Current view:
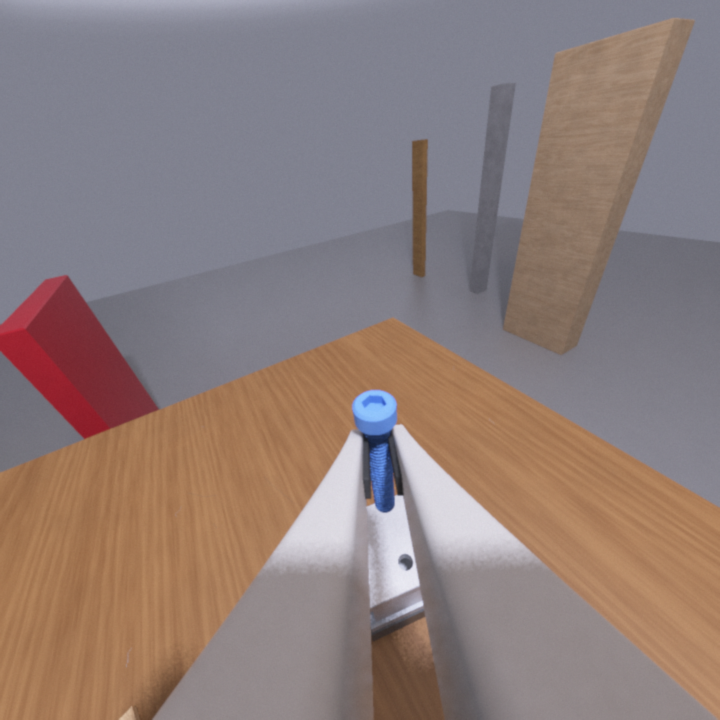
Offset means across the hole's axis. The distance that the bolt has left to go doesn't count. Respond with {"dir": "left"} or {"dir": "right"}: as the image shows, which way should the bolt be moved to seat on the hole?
{"dir": "right"}
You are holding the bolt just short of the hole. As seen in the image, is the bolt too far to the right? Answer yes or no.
No
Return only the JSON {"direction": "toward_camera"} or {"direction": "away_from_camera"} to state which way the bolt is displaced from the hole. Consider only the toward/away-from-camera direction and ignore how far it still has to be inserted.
{"direction": "toward_camera"}
